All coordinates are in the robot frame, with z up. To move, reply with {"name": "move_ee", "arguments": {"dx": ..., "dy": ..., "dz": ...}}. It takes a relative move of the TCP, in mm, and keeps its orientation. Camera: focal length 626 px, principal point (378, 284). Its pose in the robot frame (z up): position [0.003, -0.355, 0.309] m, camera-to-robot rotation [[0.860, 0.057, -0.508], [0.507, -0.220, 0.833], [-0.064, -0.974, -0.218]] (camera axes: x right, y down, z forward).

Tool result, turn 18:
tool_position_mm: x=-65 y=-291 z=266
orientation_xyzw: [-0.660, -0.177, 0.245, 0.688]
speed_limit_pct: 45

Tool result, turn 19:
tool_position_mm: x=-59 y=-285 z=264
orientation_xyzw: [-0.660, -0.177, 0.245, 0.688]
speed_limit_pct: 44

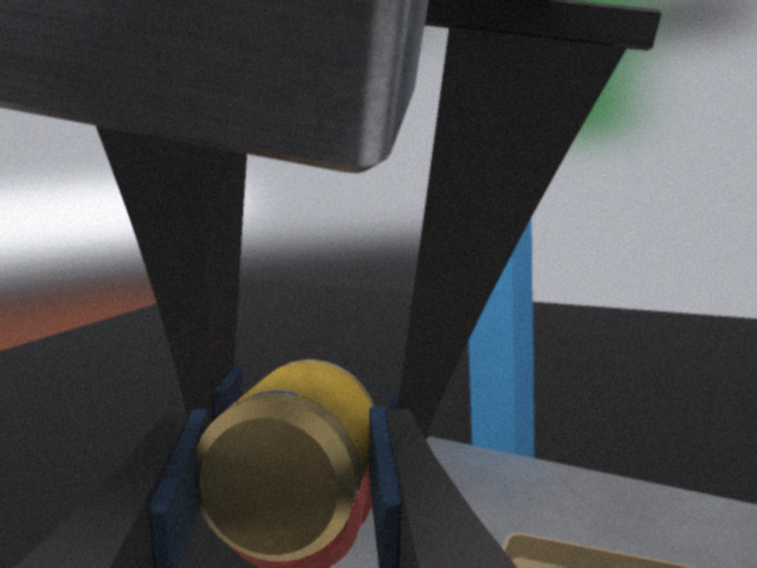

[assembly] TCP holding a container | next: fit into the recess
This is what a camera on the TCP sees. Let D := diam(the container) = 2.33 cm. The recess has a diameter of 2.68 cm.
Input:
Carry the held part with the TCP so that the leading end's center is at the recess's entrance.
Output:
{"name": "move_ee", "arguments": {"dx": -15, "dy": 5, "dz": -25}}

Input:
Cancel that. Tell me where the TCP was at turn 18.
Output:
x=-65 y=-291 z=266

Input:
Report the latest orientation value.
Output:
[-0.660, -0.177, 0.245, 0.688]
